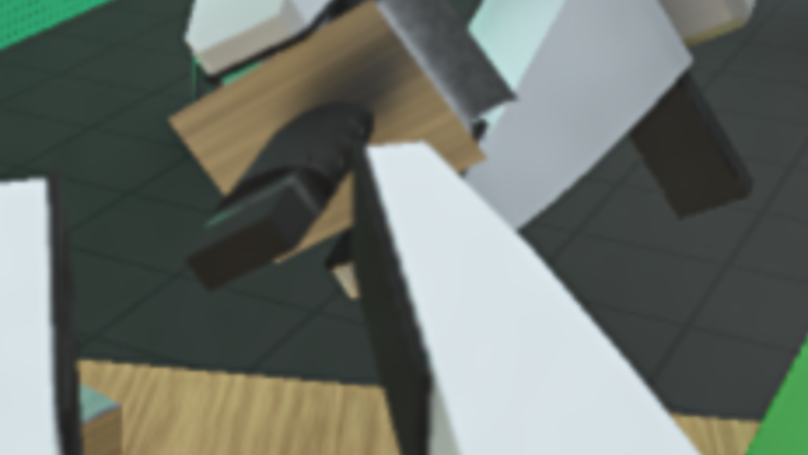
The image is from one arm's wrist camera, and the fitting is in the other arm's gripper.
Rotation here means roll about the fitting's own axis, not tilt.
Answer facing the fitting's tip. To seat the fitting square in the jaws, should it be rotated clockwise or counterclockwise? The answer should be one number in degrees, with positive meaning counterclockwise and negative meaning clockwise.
-5
